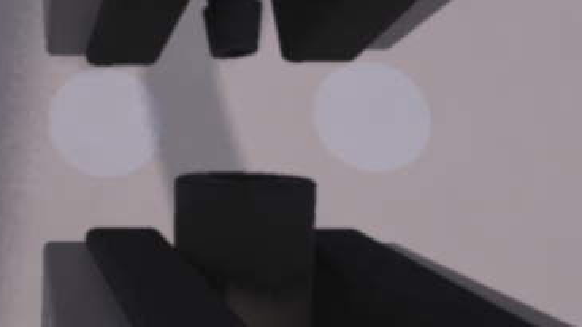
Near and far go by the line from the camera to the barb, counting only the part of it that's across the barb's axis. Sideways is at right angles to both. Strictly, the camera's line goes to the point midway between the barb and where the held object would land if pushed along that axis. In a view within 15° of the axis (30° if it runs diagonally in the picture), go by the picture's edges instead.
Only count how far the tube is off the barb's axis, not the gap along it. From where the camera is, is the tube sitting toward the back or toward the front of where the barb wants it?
front

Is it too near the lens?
Yes

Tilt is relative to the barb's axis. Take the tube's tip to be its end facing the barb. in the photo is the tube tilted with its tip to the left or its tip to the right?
right

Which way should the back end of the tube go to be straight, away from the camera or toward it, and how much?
Toward the camera, 12.0 degrees.
